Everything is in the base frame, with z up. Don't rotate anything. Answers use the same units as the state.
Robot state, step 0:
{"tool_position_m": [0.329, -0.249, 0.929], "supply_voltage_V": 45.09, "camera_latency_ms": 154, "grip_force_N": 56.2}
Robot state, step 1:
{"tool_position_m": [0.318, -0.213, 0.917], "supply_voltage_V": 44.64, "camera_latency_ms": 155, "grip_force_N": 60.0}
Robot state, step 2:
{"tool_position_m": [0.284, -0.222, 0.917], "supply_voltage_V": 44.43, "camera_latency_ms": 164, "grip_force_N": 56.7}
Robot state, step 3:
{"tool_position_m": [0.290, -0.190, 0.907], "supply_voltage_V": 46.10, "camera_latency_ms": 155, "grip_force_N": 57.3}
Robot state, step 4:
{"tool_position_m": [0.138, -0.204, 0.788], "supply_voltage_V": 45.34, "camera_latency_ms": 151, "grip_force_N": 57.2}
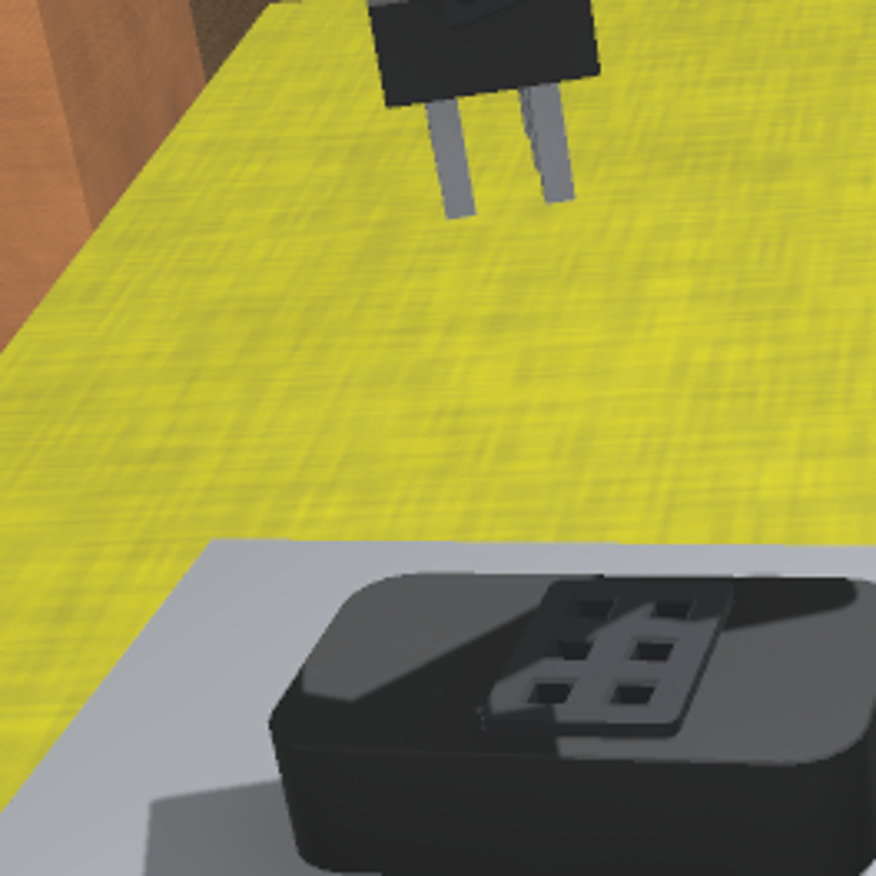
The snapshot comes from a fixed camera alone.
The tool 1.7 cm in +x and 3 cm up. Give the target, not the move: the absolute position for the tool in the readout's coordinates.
[0.155, -0.204, 0.818]

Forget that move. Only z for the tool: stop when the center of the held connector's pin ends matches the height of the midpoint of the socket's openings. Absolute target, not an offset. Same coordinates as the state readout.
[0.138, -0.204, 0.711]
